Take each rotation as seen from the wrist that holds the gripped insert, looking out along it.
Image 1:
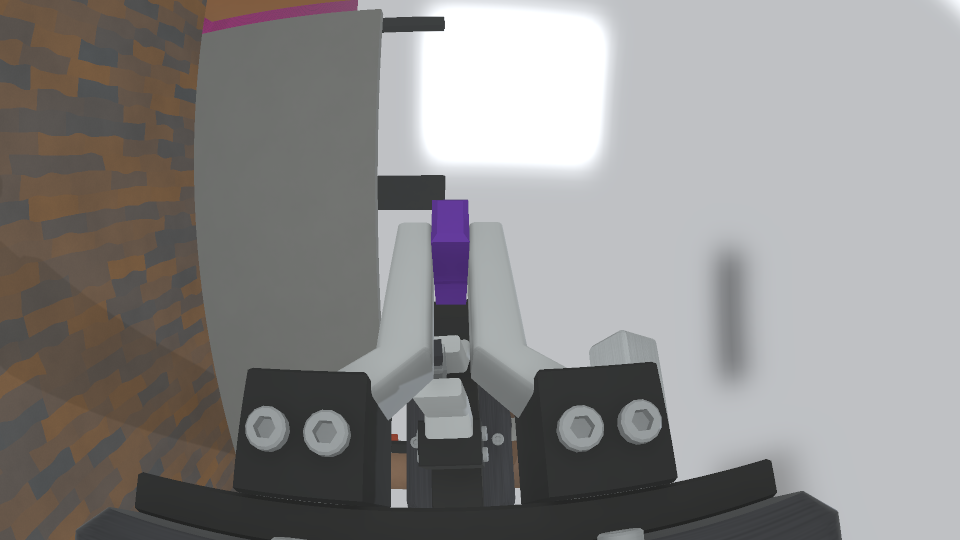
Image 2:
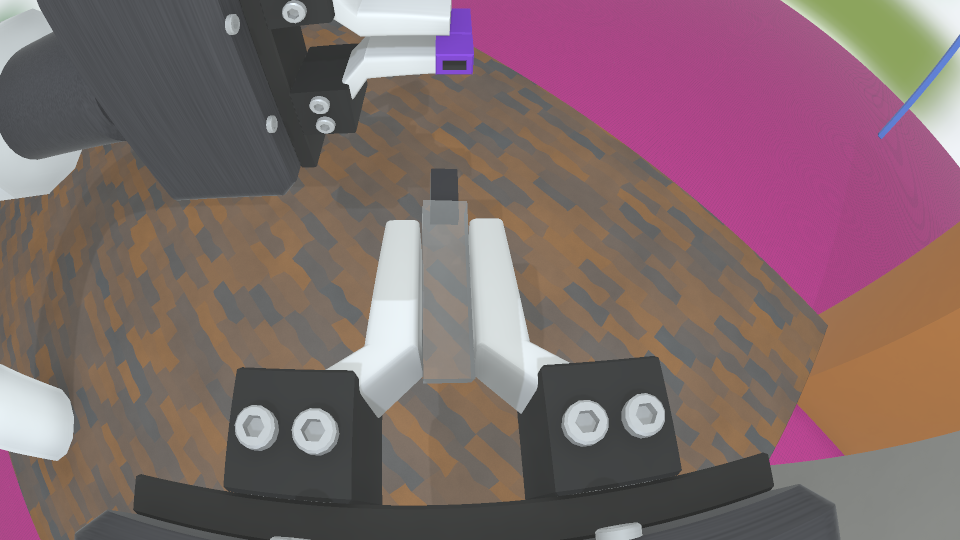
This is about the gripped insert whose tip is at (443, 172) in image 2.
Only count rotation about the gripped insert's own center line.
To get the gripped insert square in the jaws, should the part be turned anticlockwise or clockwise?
Anticlockwise
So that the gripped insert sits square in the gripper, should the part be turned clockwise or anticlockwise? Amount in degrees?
5 degrees anticlockwise
